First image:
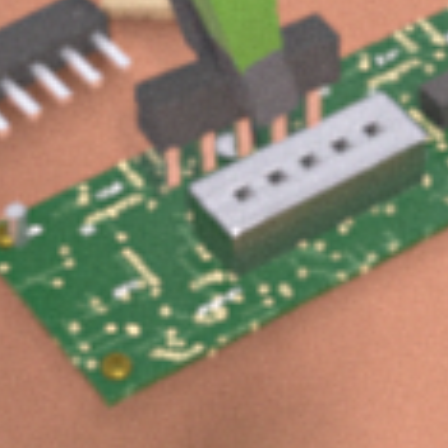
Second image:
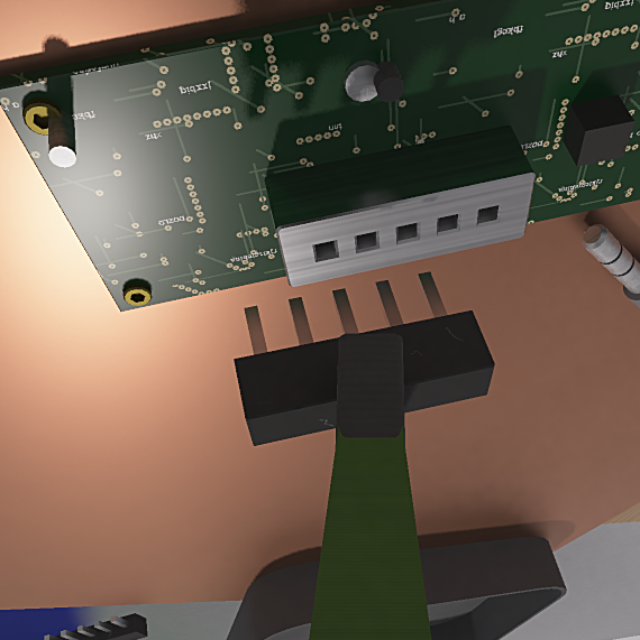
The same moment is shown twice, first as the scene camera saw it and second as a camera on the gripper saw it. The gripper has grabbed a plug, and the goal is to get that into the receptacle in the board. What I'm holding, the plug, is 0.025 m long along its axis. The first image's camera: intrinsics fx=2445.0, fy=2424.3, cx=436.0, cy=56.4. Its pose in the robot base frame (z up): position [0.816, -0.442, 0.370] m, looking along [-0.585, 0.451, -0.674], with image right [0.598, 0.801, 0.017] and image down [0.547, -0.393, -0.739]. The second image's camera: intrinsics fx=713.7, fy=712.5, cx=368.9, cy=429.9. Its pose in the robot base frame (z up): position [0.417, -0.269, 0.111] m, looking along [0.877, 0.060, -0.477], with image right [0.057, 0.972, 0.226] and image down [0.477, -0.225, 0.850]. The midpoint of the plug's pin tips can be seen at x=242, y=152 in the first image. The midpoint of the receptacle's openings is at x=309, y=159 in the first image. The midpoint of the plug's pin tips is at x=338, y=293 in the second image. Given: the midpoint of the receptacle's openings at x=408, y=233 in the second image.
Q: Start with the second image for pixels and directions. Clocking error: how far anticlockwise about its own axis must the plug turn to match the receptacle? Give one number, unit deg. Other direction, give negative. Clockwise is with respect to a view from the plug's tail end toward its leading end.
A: 3
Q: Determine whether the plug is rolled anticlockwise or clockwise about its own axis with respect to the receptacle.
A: clockwise
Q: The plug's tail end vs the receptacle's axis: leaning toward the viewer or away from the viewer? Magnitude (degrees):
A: 1° toward
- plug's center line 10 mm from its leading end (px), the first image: x=240, y=115
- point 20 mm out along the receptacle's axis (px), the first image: x=307, y=89
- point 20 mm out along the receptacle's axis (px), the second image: x=436, y=314
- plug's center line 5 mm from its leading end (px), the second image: x=345, y=314
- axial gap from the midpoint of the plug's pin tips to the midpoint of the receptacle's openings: 11.0 mm
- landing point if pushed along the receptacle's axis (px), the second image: x=326, y=249
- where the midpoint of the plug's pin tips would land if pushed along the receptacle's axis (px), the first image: x=244, y=190
